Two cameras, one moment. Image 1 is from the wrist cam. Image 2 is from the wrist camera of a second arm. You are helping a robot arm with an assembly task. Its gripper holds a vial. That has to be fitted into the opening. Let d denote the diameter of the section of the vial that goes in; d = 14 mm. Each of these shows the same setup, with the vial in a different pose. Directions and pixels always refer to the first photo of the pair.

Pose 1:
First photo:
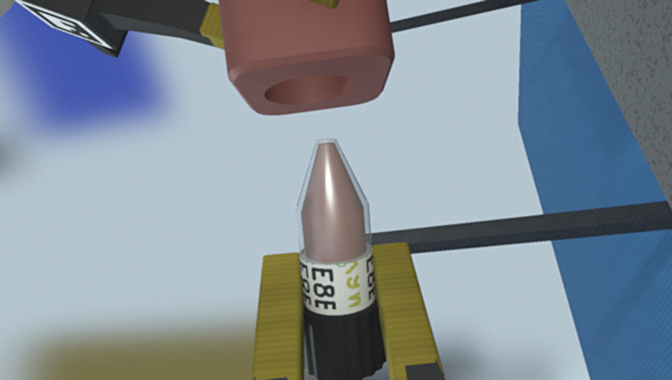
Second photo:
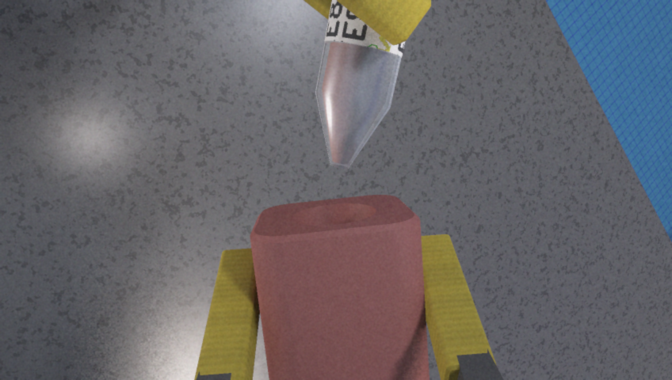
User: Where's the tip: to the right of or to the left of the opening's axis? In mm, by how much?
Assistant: 2 mm right
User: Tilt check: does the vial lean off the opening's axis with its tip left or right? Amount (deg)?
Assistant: 3 deg right
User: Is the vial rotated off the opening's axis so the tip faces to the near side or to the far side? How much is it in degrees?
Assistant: 16 deg to the near side
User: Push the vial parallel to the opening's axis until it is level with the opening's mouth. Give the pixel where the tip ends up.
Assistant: (319, 93)
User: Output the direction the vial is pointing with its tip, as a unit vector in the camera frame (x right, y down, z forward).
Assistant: [-0.08, -0.97, -0.21]

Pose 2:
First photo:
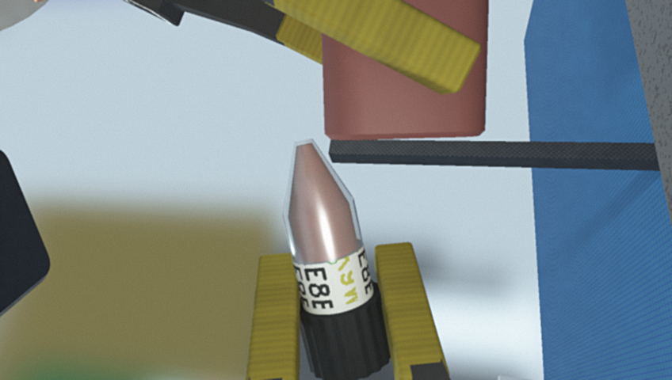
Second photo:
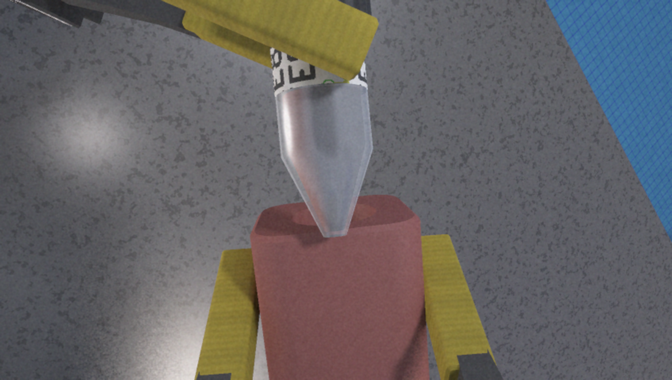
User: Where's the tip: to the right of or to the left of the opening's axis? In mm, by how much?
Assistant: 16 mm left
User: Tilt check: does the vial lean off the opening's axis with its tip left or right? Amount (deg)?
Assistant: 10 deg left
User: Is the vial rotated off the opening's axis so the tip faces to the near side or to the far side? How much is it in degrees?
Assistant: 1 deg to the near side
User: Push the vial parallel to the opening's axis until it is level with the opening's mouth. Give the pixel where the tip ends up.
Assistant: (303, 137)
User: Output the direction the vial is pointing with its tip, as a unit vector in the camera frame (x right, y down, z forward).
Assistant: [-0.20, -0.96, -0.17]
